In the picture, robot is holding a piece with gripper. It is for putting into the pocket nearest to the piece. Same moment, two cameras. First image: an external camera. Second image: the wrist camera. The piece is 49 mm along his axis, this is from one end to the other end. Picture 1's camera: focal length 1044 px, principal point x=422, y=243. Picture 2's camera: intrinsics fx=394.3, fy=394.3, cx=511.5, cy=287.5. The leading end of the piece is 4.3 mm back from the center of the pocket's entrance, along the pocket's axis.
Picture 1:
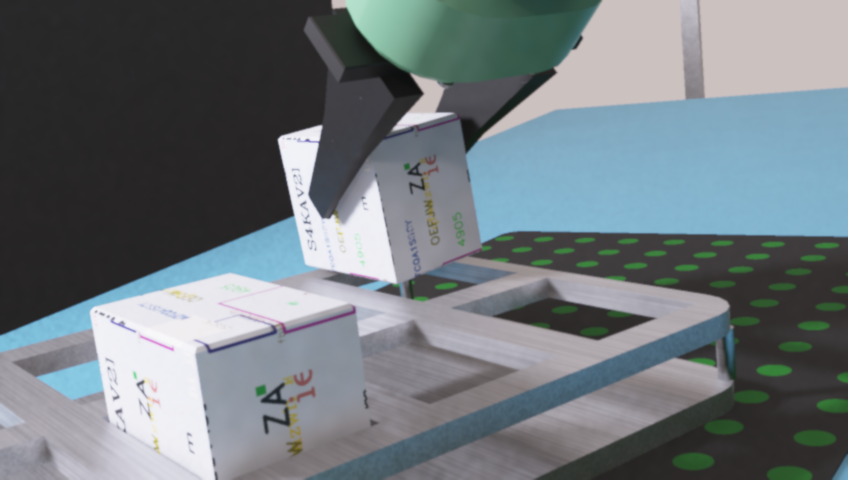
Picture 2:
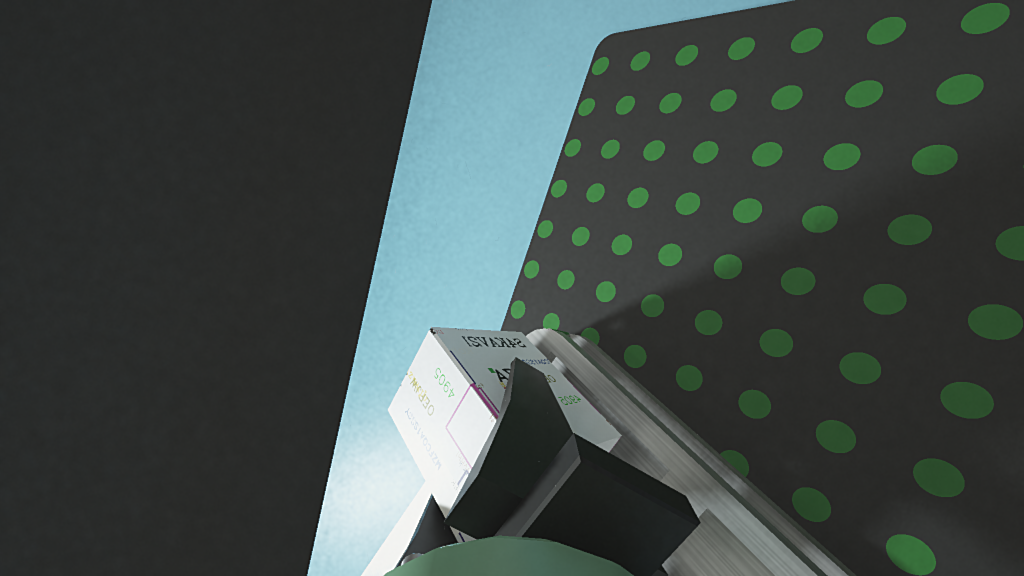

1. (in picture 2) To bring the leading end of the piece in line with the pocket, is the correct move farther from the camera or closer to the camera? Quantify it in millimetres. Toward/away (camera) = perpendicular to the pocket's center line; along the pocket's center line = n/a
8 mm closer
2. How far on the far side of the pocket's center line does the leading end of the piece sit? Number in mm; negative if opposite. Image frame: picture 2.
8
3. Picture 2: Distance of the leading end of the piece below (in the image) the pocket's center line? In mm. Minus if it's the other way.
-12
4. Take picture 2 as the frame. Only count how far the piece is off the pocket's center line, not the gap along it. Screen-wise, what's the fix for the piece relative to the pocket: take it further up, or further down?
Take it further down on the screen.
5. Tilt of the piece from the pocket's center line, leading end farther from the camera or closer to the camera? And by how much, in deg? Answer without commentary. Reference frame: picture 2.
4° closer
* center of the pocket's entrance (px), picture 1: x=416, y=275
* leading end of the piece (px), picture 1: x=391, y=259
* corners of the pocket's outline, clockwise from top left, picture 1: x=320, y=278, x=411, y=254, x=518, y=272, x=422, y=301
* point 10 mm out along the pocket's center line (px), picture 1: x=412, y=248
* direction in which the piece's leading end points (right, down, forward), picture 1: [0.18, 0.95, 0.25]
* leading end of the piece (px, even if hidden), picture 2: x=542, y=414
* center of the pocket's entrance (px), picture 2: x=572, y=443
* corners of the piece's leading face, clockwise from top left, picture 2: x=522, y=335, x=619, y=435, x=565, y=505, x=484, y=398
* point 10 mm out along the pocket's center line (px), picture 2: x=558, y=446
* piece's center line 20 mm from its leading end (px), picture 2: x=509, y=420
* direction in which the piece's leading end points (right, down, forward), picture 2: [0.66, 0.12, 0.74]
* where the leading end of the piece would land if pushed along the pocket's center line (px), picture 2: x=548, y=413
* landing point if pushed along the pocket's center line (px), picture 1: x=393, y=270
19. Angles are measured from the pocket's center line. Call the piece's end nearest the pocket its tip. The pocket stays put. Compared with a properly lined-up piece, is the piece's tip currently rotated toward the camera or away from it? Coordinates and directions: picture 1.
The tip is rotated 3° away from the camera.
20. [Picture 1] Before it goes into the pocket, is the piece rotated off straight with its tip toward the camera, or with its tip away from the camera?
It's rotated with its tip away from the camera.
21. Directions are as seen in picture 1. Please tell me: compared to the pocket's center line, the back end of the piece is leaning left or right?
left
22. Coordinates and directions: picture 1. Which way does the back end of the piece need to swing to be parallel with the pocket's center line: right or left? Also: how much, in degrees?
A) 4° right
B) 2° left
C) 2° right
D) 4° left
A
